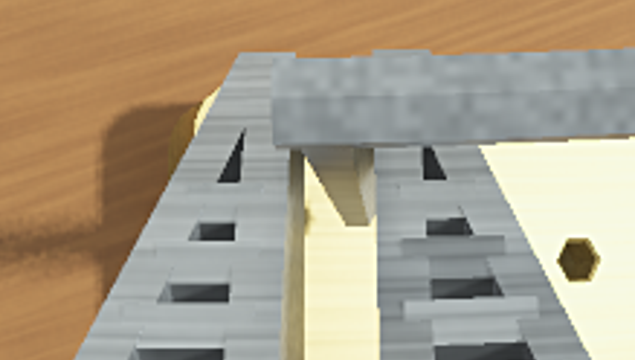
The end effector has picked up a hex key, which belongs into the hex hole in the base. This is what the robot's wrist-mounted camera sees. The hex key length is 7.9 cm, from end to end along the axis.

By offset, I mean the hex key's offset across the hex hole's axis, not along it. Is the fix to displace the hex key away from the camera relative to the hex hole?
Yes
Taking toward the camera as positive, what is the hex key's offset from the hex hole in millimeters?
28 mm
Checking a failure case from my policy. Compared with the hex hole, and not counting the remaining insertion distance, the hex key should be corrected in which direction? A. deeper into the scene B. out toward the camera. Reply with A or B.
A
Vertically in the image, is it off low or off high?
High
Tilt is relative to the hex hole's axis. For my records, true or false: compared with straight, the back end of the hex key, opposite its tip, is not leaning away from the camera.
True
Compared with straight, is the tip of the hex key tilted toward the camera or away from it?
The tip is tilted 21° away from the camera.
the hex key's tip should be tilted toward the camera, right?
yes
